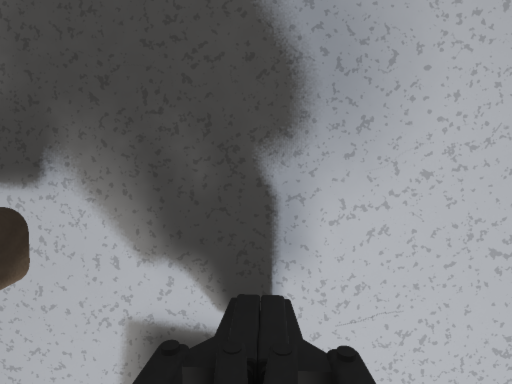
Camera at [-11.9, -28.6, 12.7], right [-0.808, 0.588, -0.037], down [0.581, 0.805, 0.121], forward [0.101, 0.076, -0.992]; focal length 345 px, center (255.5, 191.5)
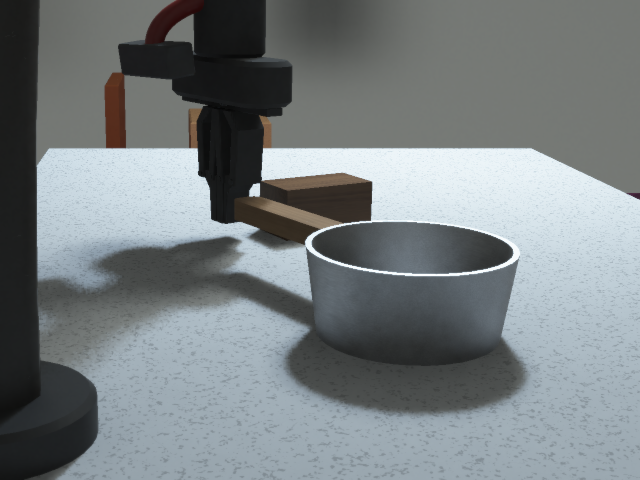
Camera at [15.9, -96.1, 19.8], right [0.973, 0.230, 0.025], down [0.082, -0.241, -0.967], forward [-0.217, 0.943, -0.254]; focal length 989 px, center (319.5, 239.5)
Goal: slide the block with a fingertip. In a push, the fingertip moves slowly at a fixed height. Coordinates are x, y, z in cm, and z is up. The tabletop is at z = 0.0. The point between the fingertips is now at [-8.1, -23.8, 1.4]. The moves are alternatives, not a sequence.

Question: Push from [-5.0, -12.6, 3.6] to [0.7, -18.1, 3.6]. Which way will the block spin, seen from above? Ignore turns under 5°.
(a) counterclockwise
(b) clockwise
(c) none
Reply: b

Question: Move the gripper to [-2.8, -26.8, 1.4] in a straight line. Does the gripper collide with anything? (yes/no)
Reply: no

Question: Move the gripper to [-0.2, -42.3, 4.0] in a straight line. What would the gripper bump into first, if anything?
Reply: The pan
